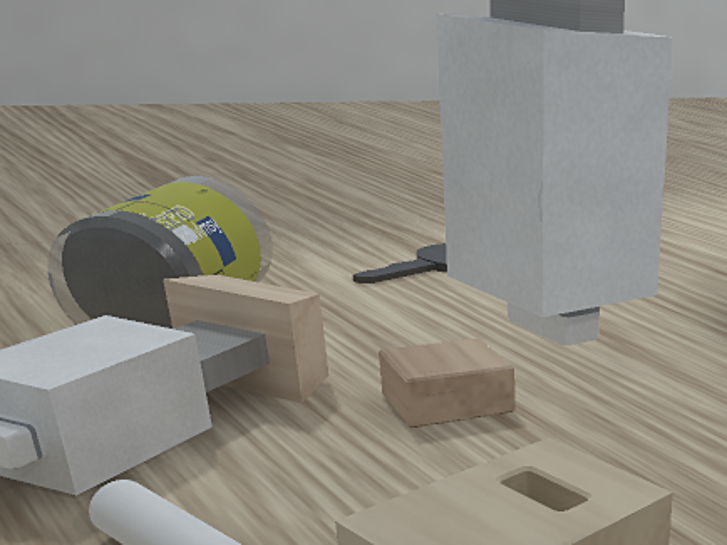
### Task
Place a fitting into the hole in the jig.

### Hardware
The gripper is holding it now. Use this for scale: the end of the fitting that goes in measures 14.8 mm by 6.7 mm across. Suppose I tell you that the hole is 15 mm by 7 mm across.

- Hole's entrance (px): (543, 487)
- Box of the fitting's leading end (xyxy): [506, 313, 598, 346]
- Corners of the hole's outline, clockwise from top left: (496, 479), (528, 466), (591, 496), (560, 510)
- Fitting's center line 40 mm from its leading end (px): (555, 35)
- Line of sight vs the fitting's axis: 72°
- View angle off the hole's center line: 62°
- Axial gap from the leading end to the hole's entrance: 28.0 mm
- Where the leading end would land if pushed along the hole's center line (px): (551, 493)
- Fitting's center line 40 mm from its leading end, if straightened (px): (553, 35)
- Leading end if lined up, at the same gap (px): (543, 325)
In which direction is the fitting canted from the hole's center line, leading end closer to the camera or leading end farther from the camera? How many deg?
Closer, 1°
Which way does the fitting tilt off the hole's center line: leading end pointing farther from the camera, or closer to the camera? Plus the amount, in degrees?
Closer, 1°
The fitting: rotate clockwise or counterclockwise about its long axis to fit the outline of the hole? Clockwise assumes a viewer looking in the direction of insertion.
Counterclockwise
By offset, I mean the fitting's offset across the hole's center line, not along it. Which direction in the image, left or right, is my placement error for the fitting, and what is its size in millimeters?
Right, 1.3 mm
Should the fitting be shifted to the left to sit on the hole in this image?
Yes
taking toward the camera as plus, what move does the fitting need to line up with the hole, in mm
-1.9 mm
